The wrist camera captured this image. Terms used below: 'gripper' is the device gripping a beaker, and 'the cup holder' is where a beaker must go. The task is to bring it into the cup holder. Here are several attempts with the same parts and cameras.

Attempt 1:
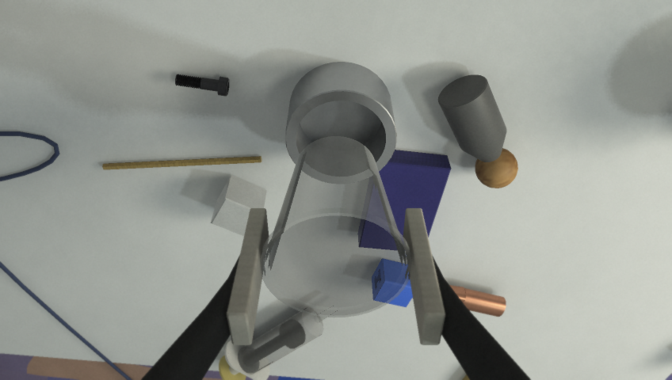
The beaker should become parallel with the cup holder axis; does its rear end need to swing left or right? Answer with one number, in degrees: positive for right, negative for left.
0
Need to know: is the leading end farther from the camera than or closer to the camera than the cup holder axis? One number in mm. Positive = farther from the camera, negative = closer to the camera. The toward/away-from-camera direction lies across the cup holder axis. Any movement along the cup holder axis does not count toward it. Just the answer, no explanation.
-0.7
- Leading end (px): (335, 170)

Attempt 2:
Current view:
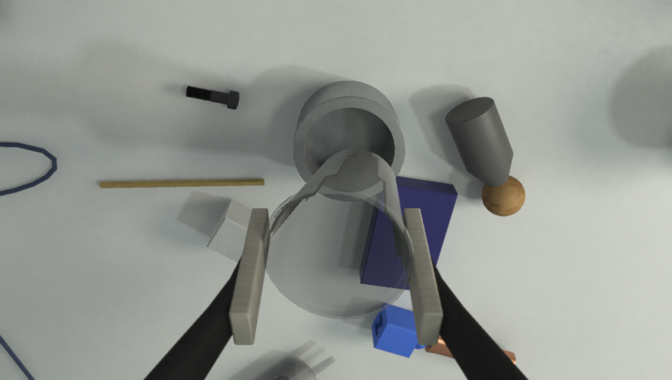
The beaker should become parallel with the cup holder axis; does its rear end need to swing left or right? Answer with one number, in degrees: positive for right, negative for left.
9
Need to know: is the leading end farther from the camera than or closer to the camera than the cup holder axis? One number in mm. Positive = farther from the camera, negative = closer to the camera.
7.3
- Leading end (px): (356, 185)

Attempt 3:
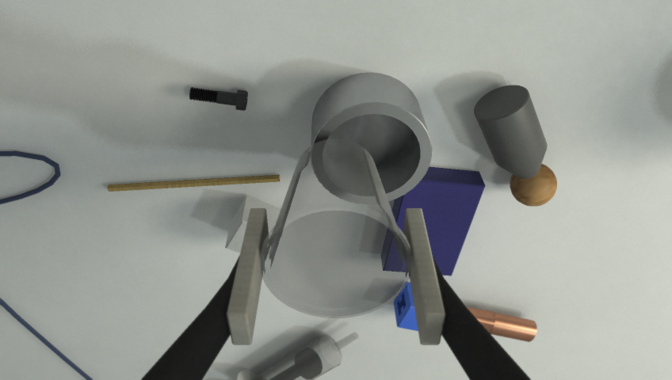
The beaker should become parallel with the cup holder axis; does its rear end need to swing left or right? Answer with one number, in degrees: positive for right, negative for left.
1
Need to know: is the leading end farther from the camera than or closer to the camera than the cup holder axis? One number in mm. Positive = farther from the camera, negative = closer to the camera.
3.7
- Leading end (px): (335, 173)

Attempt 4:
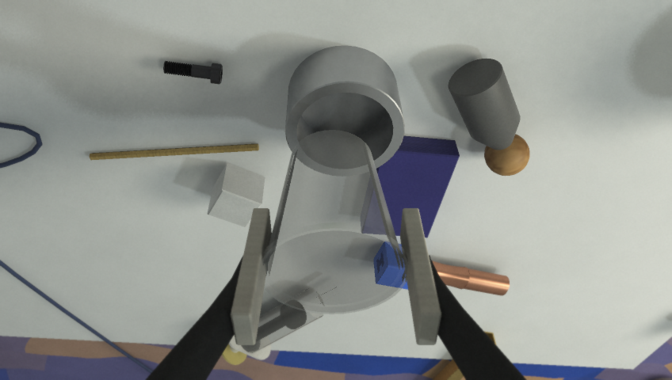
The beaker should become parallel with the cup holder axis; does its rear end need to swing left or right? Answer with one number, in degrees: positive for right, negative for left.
0
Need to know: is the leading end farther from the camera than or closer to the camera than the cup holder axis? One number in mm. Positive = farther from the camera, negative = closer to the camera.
3.2
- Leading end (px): (331, 161)

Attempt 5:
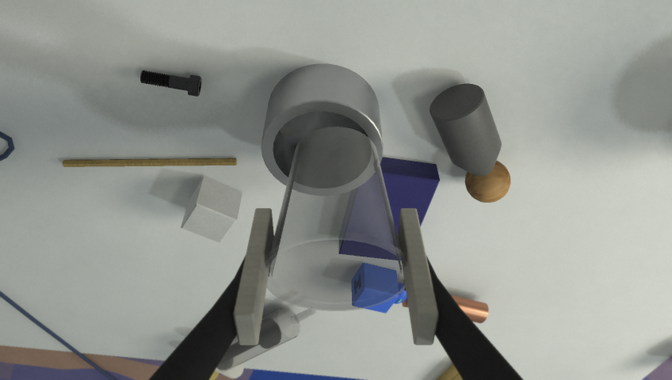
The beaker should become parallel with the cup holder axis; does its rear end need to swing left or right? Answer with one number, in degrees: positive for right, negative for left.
0
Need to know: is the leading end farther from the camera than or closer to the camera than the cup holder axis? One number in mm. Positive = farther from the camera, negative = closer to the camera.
-1.8
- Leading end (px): (336, 156)

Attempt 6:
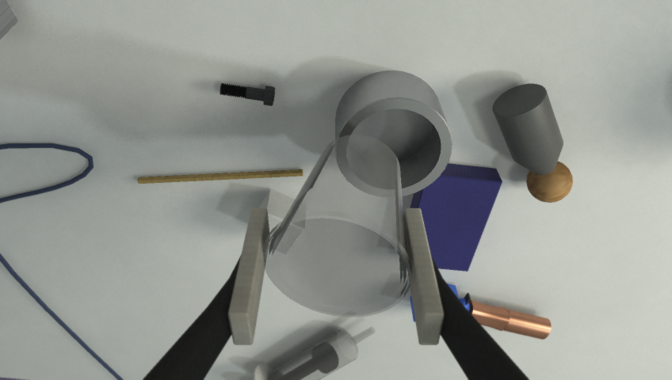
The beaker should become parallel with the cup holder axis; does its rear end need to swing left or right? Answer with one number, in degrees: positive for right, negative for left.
11
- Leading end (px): (359, 168)

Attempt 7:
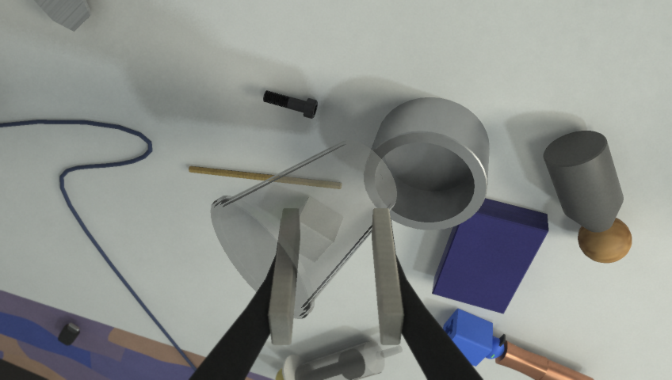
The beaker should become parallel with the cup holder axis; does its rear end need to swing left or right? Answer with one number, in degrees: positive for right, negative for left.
27
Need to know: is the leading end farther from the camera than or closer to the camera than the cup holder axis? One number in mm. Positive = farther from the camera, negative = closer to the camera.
-2.6
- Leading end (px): (363, 177)

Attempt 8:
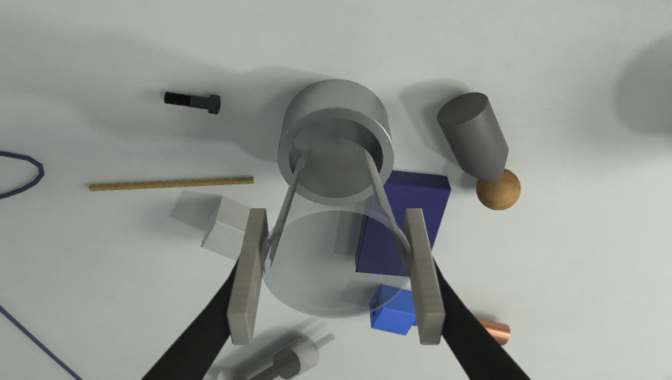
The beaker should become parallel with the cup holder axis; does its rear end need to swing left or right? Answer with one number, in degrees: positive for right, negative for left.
0
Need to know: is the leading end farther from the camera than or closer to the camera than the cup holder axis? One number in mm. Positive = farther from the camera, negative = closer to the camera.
0.0
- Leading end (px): (335, 173)
